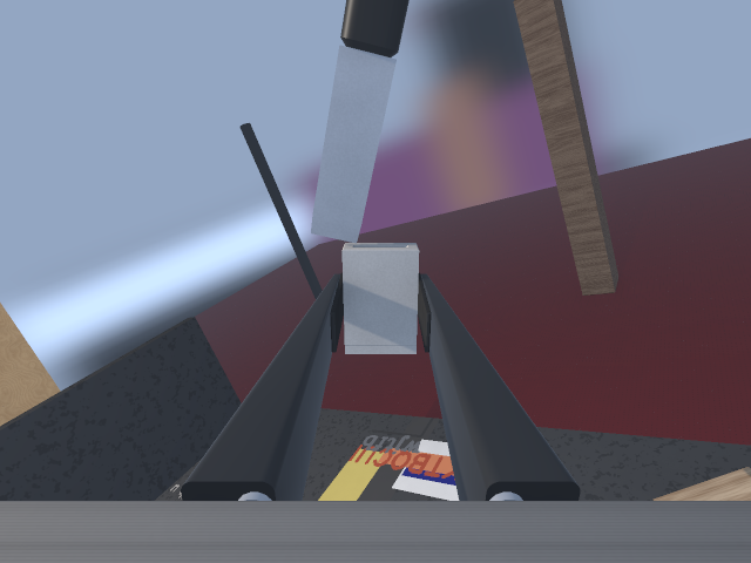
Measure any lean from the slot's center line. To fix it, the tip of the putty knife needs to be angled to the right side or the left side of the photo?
It needs to be angled to the right side.
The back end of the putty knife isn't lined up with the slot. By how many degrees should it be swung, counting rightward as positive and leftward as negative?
-12°
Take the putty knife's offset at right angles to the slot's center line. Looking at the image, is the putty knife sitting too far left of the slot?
Yes
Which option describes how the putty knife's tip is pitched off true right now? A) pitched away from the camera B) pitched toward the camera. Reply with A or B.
A
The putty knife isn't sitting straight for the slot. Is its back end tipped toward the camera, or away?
Toward
